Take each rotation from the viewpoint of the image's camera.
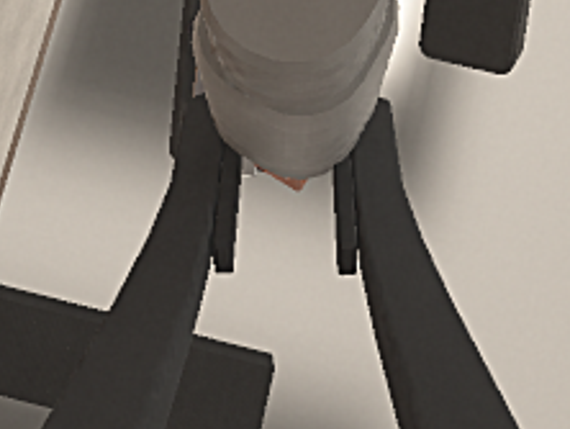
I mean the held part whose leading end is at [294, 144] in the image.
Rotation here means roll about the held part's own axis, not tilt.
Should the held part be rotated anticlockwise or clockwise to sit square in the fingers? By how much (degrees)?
29.9° anticlockwise
